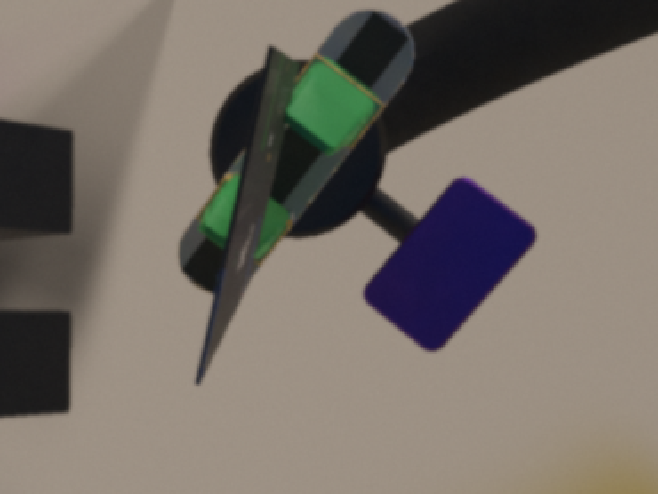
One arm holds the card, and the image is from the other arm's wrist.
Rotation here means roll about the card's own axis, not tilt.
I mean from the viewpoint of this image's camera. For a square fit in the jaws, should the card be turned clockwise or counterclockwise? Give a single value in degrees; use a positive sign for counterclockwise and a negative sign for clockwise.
-24
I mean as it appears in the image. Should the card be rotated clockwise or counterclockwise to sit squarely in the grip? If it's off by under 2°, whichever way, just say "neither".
Clockwise
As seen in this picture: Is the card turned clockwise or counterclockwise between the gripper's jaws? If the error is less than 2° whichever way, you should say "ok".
Counterclockwise
